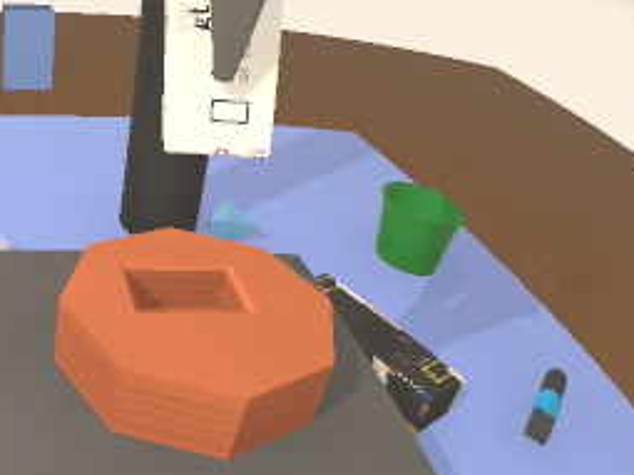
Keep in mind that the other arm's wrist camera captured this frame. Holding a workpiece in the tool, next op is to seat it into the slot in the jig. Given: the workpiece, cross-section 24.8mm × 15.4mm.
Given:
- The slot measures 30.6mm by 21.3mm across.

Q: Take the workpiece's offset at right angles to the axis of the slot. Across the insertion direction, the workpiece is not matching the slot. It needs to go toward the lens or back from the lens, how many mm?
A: Back from the lens, 3 mm.

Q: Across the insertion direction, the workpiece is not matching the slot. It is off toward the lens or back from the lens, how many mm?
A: Toward the lens, 3 mm.

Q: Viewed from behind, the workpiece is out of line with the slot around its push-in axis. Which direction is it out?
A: Clockwise

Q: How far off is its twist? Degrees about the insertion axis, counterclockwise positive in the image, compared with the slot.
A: -12.1

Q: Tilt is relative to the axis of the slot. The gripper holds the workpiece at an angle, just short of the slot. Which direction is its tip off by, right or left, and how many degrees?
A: Right, 4.6 degrees

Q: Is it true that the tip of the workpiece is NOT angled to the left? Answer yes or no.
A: yes

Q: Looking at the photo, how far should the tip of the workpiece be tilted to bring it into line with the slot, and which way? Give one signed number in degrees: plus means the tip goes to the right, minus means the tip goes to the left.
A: -4.6°
